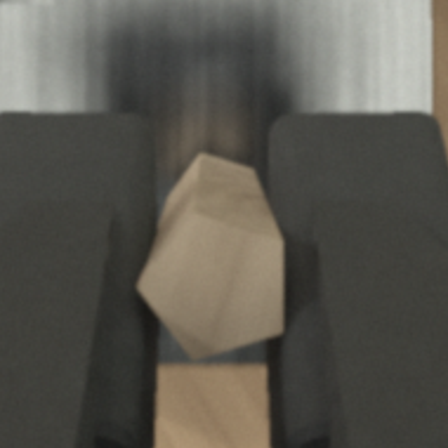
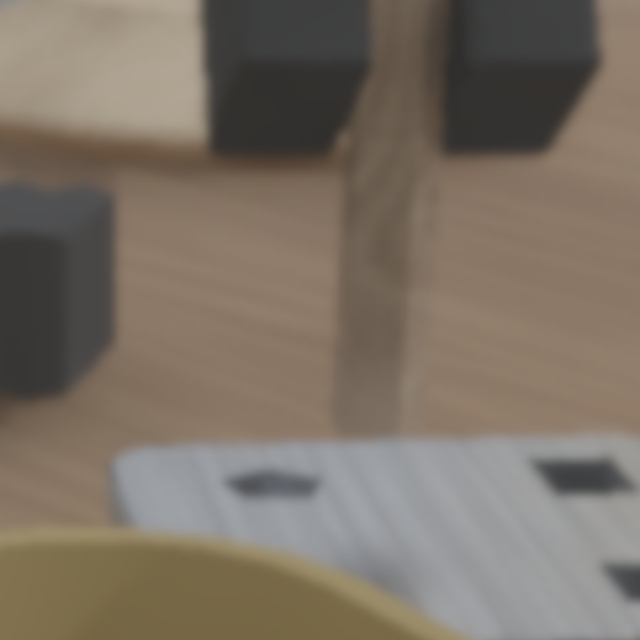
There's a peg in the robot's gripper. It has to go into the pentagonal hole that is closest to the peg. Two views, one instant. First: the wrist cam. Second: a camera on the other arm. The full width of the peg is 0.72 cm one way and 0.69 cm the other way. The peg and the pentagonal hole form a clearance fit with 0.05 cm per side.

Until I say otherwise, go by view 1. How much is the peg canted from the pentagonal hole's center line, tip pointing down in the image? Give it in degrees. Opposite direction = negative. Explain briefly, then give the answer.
Tip at (215, 196)
30 mm back along its center line: (216, 249)
If it were straight, that would be at (224, 261)
The difference has a component of 12.2 px up in the image
At about 16.88 px/mm, that's 12.2 / 16.88 = 0.7 mm
Its rear end leans asin(0.7 / 30) = 1° that way, so its tip points down in the image
Answer: 1

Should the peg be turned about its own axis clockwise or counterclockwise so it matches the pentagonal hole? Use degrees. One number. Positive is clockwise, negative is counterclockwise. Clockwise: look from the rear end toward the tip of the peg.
-18

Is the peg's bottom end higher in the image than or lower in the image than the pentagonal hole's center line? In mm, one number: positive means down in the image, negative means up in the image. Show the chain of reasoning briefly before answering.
Tip at (215, 196), pentagonal hole at (294, 243)
Gap along the axis ≈ 6.0 mm
Pushed straight in, it lands at (214, 187)
Its miss has a component of 55.9 px up in the image
Scale that way ≈ 11.36 px/mm
Offset = 55.9 / 11.36 = 4.9 mm
Answer: -4.9

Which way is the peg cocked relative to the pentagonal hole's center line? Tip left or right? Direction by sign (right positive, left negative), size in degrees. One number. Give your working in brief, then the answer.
Tip at (215, 196)
30 mm back along its center line: (216, 249)
If it were straight, that would be at (224, 261)
The difference has a component of 8.3 px left
At about 17.42 px/mm, that's 8.3 / 17.42 = 0.5 mm
Its rear end leans asin(0.5 / 30) = 1° that way, so its tip points right
Answer: 1
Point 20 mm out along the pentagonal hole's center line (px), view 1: (317, 287)
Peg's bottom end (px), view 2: (374, 426)
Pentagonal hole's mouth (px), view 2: (273, 485)
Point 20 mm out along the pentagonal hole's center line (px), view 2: (280, 234)
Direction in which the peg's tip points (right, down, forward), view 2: [-0.02, 0.92, 0.38]
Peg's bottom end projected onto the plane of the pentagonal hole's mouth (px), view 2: (371, 501)
